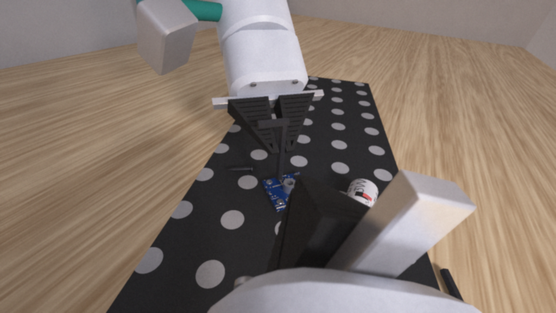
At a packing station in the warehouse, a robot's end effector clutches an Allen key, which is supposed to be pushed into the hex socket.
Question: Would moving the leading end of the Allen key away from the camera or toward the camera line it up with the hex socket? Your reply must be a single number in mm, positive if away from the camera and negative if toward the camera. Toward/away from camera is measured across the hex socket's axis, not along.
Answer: 7.2

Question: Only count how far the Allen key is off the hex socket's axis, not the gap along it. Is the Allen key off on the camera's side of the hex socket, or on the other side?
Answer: the camera's side

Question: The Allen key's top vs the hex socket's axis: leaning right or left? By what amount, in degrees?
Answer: 0°

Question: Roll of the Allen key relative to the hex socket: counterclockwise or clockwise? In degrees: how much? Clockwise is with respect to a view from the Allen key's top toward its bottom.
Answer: Hard to tell from this view: probably between 33° clockwise and 15° counterclockwise. A closer look or another angle would help.

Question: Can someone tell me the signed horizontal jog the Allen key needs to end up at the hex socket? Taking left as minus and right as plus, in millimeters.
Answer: +10.5 mm

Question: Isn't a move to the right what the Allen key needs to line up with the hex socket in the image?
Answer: Yes

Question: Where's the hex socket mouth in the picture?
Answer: [289, 182]

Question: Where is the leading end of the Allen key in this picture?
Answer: [278, 178]

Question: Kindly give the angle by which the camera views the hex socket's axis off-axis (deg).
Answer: 46°

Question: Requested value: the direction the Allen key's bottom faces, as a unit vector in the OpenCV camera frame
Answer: [-0.06, 0.79, 0.61]

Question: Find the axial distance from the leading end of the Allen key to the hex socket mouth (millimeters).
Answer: 10.8 mm

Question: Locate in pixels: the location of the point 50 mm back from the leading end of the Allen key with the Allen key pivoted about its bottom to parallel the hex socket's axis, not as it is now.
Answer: [283, 130]

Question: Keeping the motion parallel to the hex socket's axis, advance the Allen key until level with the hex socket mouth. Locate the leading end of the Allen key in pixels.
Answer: [278, 186]
